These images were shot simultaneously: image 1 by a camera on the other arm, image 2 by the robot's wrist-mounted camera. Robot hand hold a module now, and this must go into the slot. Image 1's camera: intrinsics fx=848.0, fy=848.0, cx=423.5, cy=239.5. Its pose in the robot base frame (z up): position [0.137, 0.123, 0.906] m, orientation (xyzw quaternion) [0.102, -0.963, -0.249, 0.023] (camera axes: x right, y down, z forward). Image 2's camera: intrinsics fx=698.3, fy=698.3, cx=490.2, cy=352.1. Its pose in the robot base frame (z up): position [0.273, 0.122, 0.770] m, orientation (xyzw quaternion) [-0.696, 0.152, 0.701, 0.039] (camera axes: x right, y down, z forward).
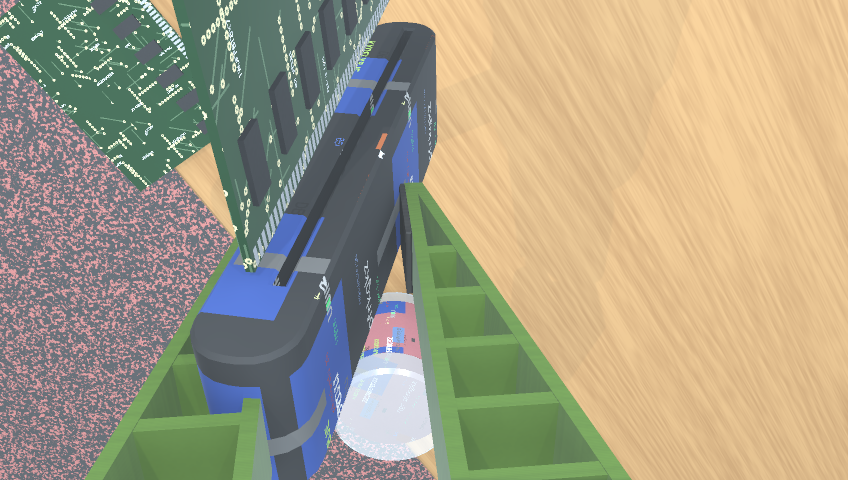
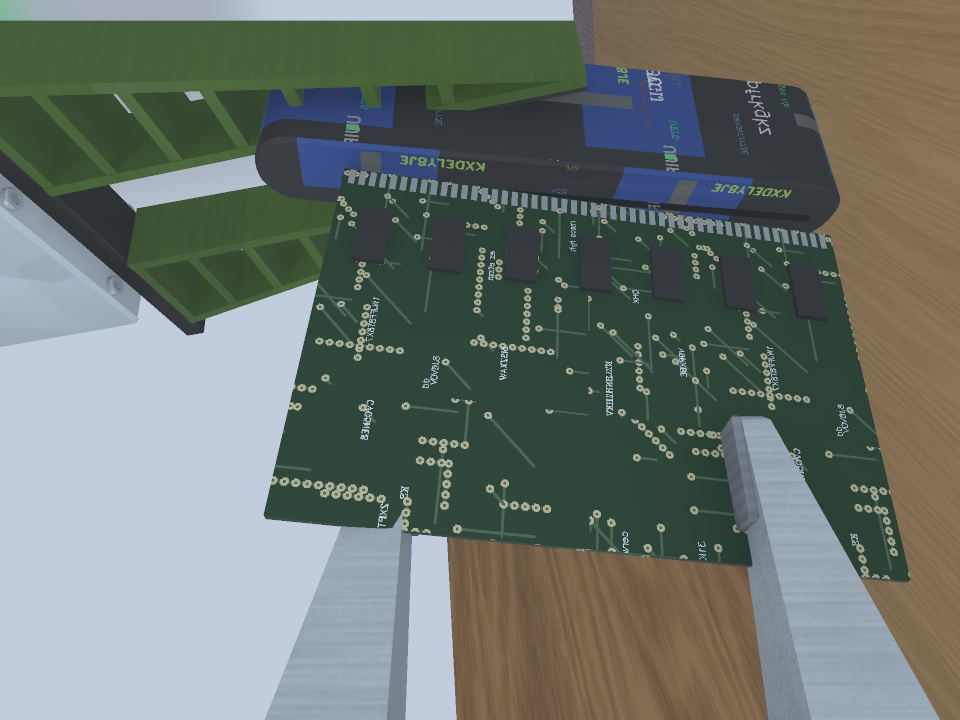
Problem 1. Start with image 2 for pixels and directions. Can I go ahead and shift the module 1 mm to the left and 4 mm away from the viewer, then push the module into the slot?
Not yet. Swing the module's back end 3° to the right and 3° away from the viewer, pivoting on its leading end. Then make that move, and guide it straight in.
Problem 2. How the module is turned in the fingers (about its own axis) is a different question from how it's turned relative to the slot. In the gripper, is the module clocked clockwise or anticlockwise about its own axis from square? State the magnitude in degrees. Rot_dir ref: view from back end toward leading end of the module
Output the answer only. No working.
9° clockwise
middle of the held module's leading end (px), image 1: (334, 105)
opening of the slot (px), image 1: (358, 127)
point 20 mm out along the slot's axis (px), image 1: (350, 35)
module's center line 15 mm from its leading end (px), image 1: (324, 38)
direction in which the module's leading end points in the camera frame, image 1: [0.06, 0.75, 0.65]
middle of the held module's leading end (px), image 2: (593, 204)
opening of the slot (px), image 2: (585, 201)
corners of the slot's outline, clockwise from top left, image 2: (354, 178), (802, 216), (797, 223), (355, 186)
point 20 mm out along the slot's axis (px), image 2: (592, 280)
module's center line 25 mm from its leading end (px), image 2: (594, 306)
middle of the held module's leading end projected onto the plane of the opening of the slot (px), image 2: (591, 186)
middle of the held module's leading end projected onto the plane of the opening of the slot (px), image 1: (336, 125)
